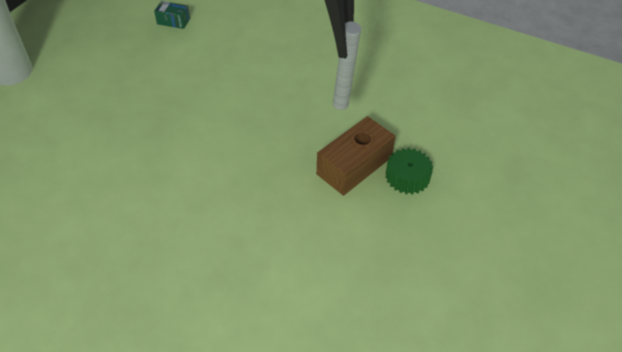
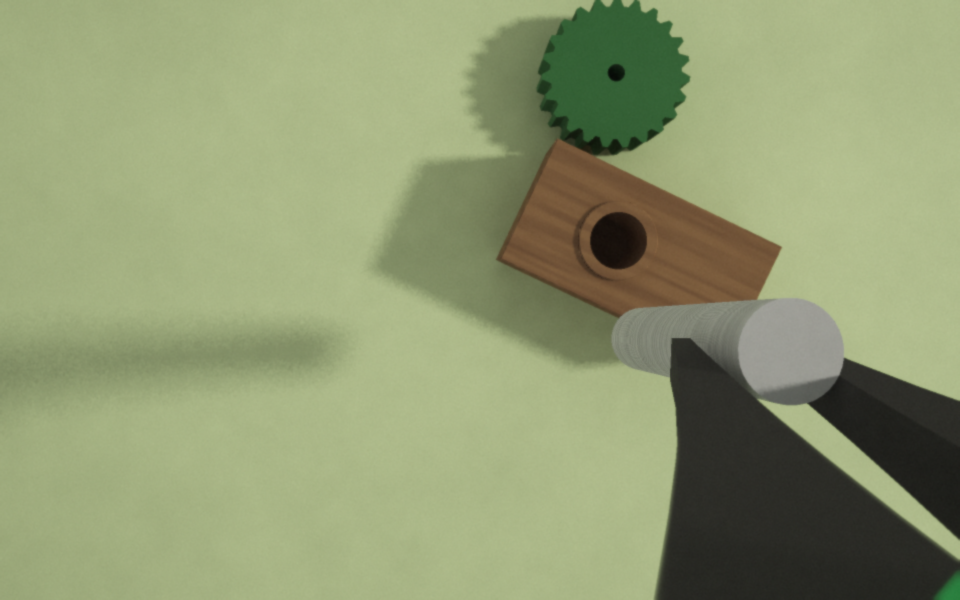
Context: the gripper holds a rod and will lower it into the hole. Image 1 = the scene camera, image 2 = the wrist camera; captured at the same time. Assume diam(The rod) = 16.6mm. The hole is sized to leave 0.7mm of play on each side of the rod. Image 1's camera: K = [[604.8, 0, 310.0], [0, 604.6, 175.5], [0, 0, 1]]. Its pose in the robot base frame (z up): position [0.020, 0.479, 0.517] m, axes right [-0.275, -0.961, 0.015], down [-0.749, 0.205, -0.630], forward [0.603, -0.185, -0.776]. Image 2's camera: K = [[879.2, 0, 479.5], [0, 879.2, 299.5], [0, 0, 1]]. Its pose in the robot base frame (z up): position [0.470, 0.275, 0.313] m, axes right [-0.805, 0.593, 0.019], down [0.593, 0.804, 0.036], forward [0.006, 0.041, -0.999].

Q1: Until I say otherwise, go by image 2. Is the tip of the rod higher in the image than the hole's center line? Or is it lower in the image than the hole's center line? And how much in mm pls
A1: Lower, 27.4 mm
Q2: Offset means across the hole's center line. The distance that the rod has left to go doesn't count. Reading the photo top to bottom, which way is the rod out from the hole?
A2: Toward the bottom
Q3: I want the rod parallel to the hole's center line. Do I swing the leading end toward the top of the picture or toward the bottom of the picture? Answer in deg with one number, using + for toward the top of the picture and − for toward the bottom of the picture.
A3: 4
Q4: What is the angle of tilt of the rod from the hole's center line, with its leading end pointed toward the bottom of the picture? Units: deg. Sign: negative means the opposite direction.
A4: 4
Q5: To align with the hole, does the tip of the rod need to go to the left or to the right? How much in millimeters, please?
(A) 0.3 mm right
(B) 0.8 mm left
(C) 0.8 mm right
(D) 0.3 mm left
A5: C
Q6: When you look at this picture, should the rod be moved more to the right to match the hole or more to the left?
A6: right
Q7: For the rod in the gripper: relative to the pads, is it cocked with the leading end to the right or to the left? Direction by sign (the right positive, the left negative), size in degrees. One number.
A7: -3
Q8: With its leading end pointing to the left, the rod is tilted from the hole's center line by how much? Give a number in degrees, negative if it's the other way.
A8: 1
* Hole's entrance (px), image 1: (362, 138)
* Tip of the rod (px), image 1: (340, 103)
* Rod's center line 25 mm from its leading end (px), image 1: (343, 86)
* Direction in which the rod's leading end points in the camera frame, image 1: [-0.06, 0.59, 0.80]
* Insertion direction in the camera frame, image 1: [-0.02, 0.63, 0.78]
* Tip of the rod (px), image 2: (642, 338)
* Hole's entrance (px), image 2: (618, 240)
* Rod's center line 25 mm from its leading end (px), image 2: (666, 341)
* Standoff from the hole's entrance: 41.1 mm
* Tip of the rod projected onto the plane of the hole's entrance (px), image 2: (615, 328)
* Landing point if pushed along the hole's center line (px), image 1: (338, 131)
